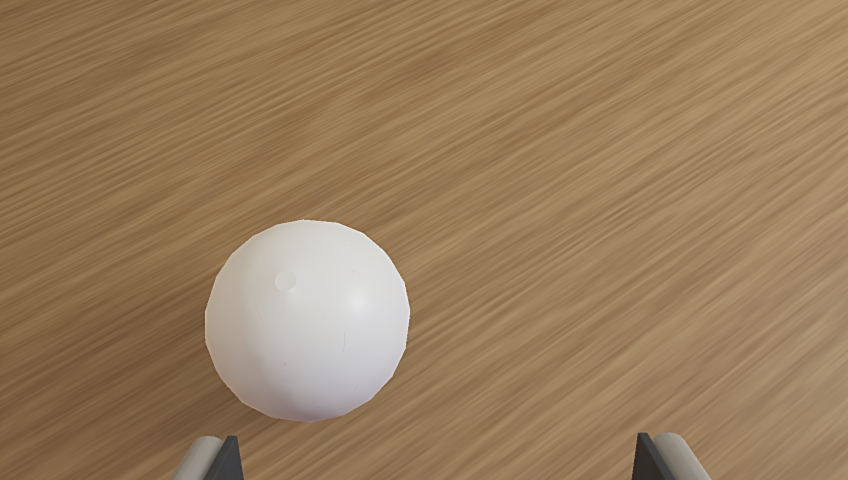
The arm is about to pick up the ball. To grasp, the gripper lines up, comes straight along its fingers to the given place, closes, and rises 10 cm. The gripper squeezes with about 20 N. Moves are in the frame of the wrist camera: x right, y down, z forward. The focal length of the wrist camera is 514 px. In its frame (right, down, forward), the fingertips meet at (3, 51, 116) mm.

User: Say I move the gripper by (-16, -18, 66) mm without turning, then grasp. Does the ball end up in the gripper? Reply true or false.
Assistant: false

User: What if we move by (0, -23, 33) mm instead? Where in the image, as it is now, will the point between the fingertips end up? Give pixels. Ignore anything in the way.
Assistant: (433, 335)

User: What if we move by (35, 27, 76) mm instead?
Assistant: (525, 448)
